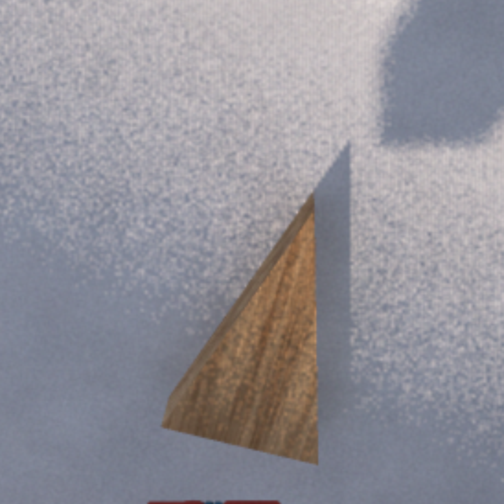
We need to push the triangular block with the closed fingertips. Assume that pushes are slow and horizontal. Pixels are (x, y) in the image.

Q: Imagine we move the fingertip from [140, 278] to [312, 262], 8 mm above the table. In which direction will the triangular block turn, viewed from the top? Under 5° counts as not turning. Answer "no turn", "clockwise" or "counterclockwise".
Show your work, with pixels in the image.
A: In the image, it goes mostly right.
The center of mass is at [264, 359].
The push's line passes above the center of mass.
Pushing right, above the center of mass, turns it clockwise.
Answer: clockwise
